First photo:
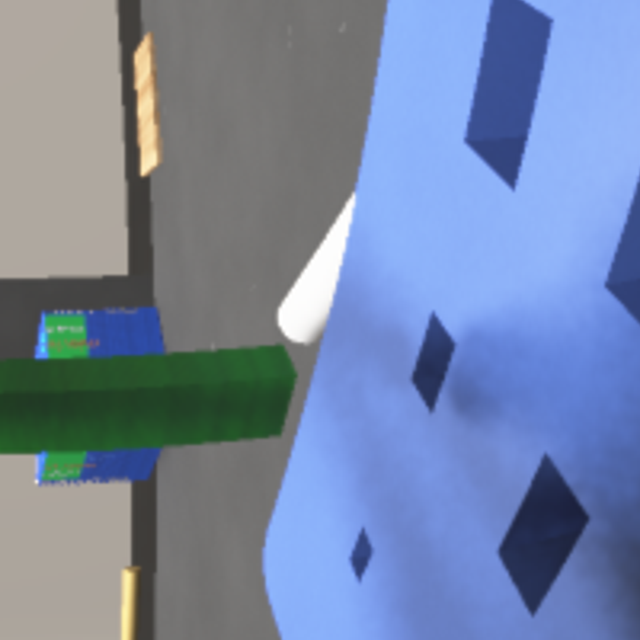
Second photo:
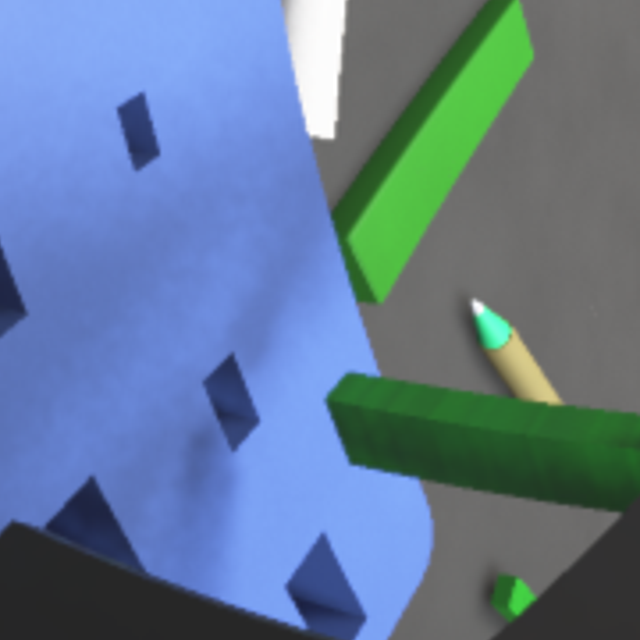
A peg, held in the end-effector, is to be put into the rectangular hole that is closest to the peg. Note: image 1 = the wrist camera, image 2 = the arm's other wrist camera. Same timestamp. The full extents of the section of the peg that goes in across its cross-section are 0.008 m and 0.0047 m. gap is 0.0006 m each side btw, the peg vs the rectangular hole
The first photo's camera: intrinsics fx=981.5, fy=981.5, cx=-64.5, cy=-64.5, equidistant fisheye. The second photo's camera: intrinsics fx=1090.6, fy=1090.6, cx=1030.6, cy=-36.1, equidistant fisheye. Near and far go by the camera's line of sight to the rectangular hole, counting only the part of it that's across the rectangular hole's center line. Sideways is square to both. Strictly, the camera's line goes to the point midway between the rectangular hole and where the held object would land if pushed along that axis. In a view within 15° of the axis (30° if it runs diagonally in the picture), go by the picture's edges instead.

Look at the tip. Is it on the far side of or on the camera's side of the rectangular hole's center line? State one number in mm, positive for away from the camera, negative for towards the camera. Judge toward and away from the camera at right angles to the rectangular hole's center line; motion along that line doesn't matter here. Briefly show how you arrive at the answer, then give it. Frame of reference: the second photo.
The second photo: tip at x=348, y=418, rectangular hole at x=232, y=402
The first photo: tip at x=282, y=390, rectangular hole at x=432, y=362
Let g be the gap along the axis, d the offset away from the second photo's camera, and s the offset downward in the second photo
s ≈ -1.1 mm
In the second photo it looks 11.6 mm out along the axis: 0.76 g + 0.65 d = 11.6
In the first photo it looks 0.8 mm across the axis (down is positive): -1.0 d - 0.06 s = 0.8
Solving: g = 15.9 mm, d = -0.7 mm
Final answer: -0.7
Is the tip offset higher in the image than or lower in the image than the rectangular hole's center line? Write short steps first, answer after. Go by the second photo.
Tip at x=348, y=418, rectangular hole at x=232, y=402
Gap along the axis ≈ 15.9 mm
Pushed straight in, it lands at x=229, y=391
Its miss has a component of 10.6 px up in the image
Scale that way ≈ 9.55 px/mm
Offset = 10.6 / 9.55 = 1.1 mm
Final answer: higher
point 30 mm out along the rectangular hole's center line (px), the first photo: x=141, y=393
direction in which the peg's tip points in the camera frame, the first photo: [1.00, 0.00, 0.00]
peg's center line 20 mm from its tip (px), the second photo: x=528, y=450
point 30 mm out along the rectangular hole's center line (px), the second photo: x=474, y=453
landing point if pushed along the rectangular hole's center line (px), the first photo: x=428, y=371
